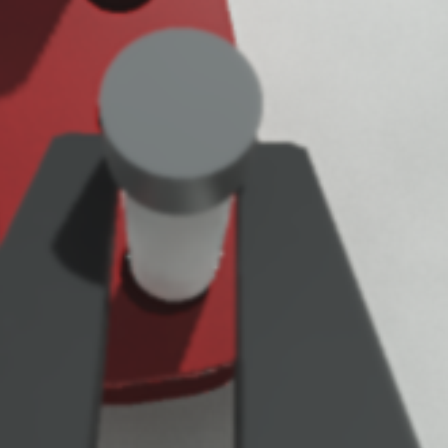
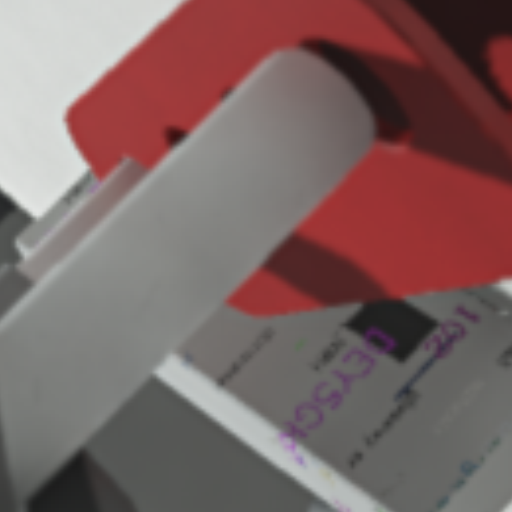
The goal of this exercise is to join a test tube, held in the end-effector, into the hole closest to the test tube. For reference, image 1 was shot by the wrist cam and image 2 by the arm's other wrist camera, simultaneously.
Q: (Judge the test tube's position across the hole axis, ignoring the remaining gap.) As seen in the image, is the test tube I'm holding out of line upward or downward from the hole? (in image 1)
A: upward
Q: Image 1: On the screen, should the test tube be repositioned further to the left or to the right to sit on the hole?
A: It should be repositioned further to the left.
